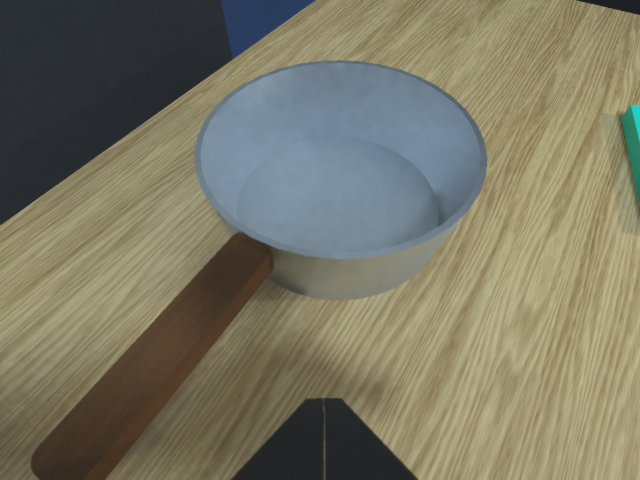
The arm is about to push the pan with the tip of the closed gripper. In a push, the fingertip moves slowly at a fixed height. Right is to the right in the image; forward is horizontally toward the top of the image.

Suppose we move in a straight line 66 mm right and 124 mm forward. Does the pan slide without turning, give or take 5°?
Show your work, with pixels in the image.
The push goes from [323, 408] to [439, 176].
In the image, it goes mostly up.
The center of mass is at [332, 191]. Projected to the push's height, it's at [333, 160].
The push's line passes right of the center of mass.
Pushing up, right of the center of mass, turns it counterclockwise.
Answer: No.

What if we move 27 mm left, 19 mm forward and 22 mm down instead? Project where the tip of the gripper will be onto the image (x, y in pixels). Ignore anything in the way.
[263, 377]

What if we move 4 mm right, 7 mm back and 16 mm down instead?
[333, 437]

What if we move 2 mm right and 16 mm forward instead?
[328, 366]

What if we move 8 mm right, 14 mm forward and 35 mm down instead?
[340, 394]

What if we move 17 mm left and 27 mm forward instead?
[283, 340]

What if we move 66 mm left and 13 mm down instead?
[163, 416]

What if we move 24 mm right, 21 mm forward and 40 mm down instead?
[372, 383]

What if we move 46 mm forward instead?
[323, 300]
